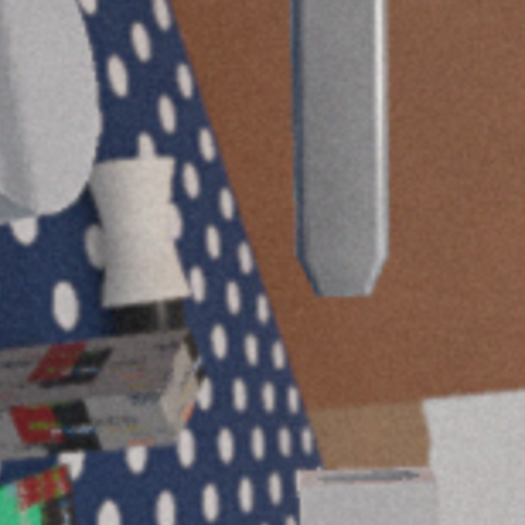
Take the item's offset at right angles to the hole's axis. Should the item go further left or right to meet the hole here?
right
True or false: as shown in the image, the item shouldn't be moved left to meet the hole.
True
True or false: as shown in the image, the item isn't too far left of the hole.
False
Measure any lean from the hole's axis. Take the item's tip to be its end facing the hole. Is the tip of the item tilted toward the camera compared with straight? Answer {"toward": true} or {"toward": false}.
{"toward": false}
